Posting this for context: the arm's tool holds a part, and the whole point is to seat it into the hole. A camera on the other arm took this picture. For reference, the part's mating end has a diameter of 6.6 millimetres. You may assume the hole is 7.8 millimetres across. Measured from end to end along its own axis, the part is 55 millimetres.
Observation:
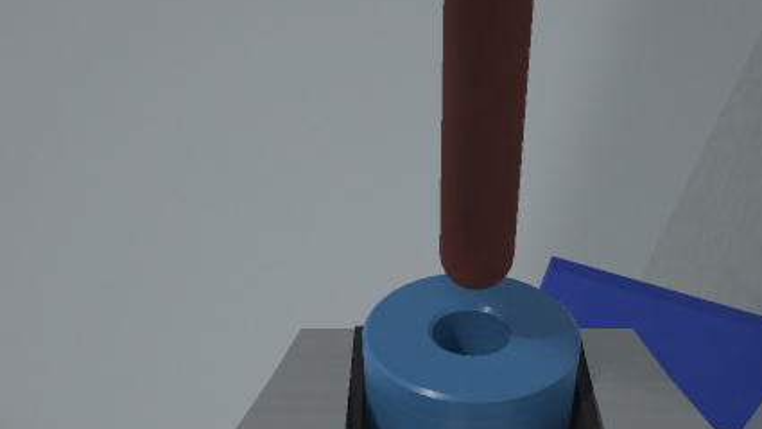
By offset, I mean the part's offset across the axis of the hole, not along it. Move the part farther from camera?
Yes

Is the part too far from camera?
No
